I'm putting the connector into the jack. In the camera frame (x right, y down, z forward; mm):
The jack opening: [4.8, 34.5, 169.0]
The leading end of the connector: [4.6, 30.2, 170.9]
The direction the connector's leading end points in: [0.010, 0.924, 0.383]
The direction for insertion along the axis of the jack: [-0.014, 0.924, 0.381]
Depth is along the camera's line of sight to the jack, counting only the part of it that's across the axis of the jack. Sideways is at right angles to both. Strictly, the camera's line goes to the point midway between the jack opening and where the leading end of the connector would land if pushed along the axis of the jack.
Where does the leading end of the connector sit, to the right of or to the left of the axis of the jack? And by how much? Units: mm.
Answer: left, 0.4 mm
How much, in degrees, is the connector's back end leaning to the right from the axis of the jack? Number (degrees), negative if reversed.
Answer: -1
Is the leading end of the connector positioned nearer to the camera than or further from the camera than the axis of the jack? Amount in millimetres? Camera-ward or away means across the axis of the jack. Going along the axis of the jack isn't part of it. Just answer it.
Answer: further, 3.3 mm
